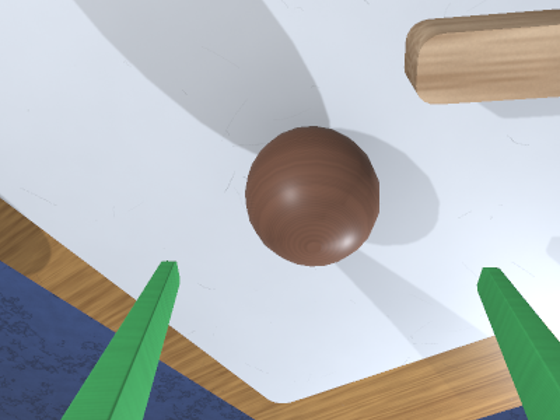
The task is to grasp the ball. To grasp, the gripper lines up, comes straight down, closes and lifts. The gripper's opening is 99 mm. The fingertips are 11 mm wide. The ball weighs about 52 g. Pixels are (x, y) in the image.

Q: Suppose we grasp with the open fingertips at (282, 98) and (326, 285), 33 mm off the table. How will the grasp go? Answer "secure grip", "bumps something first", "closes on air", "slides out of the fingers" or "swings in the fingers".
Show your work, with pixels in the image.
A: Way in: clear.
The fingers overlap it by 22 mm from their tips.
Width at the pads: 53 mm
Once gripped, the pads press on it about 10° from head-on.
Weight: about 52 g
Center of mass: (312, 192), 2 mm horizontally from the middle of where it's gripped
The pads can hold that.
Answer: secure grip
